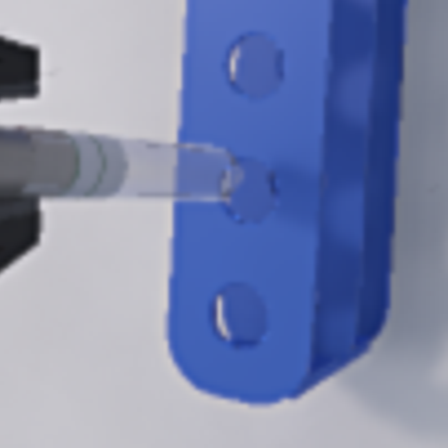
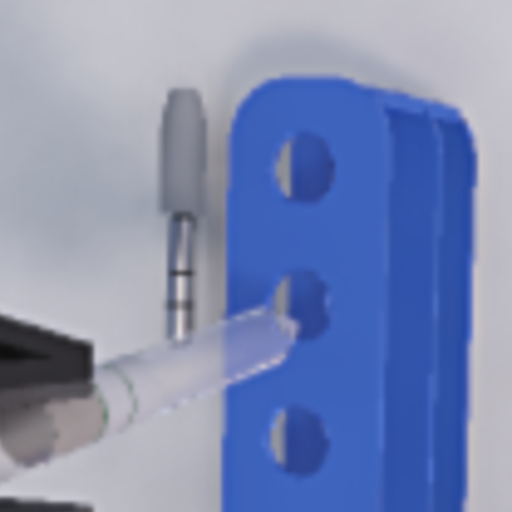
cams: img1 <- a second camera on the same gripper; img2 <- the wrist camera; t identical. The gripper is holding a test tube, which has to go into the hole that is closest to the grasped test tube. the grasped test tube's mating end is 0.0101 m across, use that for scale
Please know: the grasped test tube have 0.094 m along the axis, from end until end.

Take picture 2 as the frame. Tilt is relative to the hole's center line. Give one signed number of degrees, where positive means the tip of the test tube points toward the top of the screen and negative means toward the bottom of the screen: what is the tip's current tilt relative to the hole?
7
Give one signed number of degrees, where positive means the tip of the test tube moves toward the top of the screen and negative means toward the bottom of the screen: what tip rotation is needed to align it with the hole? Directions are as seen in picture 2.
-7
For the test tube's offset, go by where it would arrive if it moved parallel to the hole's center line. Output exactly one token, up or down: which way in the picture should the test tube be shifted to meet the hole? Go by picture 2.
up
